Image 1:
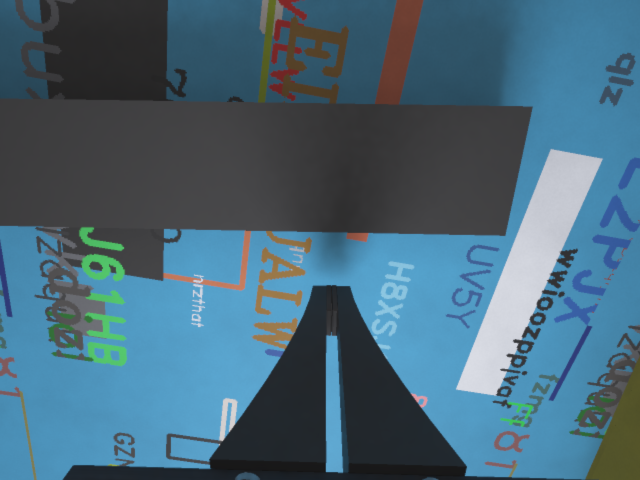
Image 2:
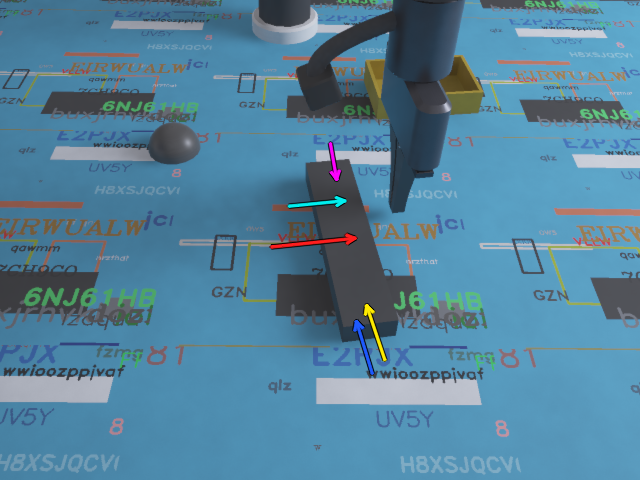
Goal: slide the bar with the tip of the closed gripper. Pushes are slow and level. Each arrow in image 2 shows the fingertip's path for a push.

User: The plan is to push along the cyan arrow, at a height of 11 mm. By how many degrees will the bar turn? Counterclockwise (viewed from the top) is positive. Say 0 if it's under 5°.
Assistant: -18

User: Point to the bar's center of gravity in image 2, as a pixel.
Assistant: (346, 240)
